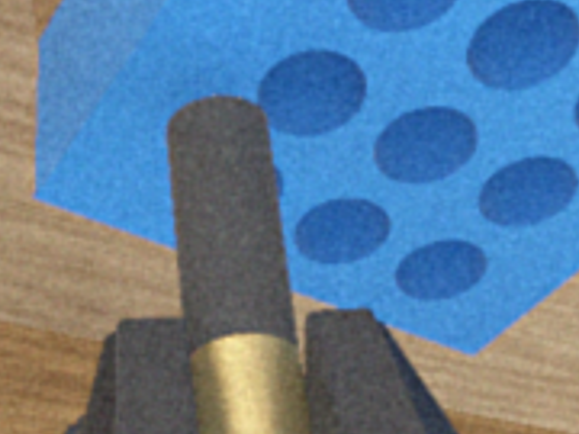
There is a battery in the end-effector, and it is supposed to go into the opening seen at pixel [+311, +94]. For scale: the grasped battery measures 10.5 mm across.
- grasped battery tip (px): (216, 126)
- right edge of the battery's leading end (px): (265, 118)
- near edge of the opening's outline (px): (307, 50)
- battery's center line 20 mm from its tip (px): (235, 296)
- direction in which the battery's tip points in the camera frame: [-0.09, -0.90, 0.43]
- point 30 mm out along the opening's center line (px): (350, 318)
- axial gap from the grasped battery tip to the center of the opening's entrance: 5 mm
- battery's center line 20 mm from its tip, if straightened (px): (231, 275)
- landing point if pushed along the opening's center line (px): (213, 95)
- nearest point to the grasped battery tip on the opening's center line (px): (317, 124)

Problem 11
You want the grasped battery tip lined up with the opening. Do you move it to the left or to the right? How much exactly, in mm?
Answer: 10 mm right

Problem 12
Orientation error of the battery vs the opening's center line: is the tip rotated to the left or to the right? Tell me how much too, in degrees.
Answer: 0°

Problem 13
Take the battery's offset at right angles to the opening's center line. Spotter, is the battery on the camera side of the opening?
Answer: Yes

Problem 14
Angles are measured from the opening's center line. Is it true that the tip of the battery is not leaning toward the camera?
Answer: No

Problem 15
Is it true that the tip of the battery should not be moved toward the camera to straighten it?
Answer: Yes
